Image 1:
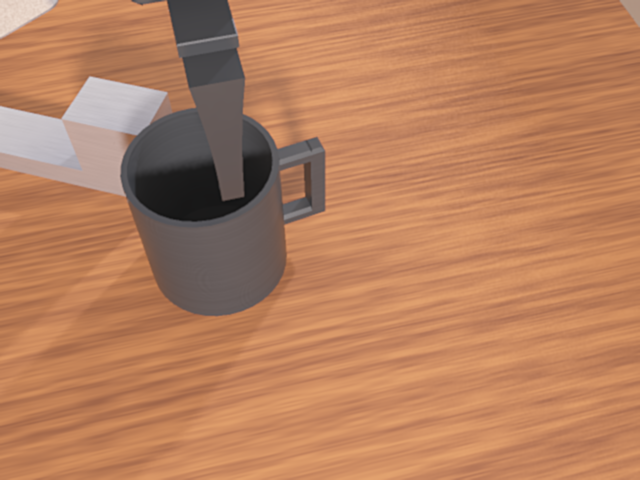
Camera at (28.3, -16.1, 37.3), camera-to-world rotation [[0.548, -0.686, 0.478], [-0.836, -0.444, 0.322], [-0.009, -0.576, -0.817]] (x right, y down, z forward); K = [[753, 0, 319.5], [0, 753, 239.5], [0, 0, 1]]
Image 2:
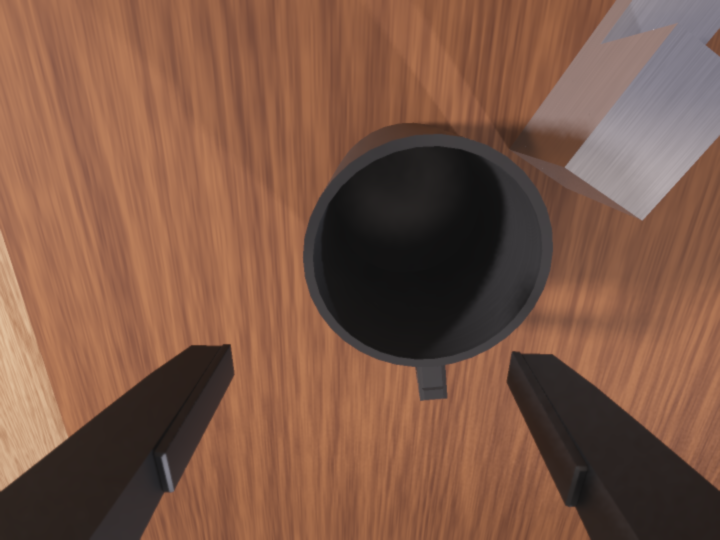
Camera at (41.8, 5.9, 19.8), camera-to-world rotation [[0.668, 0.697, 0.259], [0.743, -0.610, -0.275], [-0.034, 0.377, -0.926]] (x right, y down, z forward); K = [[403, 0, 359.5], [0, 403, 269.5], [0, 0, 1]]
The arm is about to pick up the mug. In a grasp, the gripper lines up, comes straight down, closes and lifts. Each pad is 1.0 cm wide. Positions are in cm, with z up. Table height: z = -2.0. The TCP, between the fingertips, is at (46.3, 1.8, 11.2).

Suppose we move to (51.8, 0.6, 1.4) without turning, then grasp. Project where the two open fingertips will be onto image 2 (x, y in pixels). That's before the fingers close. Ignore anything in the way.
(356, 329) and (490, 333)

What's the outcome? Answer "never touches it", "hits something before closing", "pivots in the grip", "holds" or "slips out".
holds
